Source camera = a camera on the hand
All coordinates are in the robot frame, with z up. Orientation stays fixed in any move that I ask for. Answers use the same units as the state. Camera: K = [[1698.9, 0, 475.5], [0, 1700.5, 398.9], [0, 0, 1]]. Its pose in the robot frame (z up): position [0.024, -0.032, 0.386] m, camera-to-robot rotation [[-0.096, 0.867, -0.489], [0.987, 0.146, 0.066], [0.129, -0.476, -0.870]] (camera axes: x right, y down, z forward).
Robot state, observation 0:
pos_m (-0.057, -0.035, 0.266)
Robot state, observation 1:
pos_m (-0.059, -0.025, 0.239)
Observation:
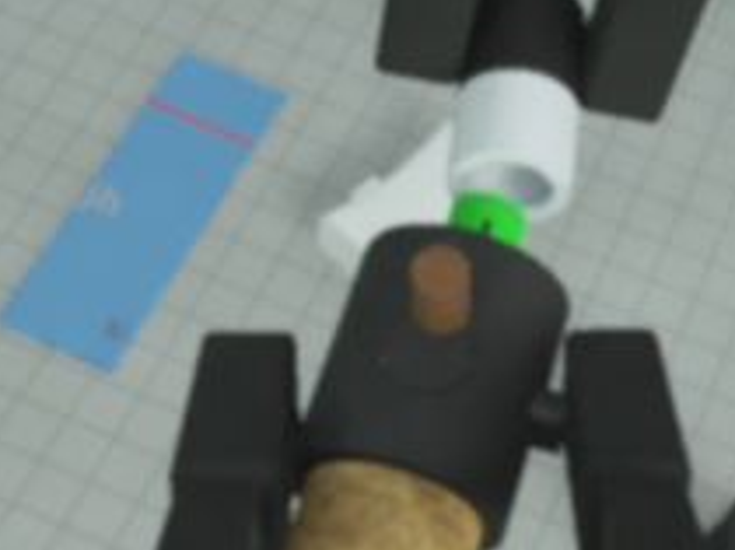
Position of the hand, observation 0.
(-0.057, -0.035, 0.266)
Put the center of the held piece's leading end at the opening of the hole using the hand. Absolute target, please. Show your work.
Now at (-0.059, -0.025, 0.239)
Move by (-0.003, 0.002, 0.000)
x: -0.059 - 0.003 = -0.062
y: -0.025 + 0.002 = -0.023
z: 0.239 + 0.000 = 0.239
So: (-0.062, -0.023, 0.239)
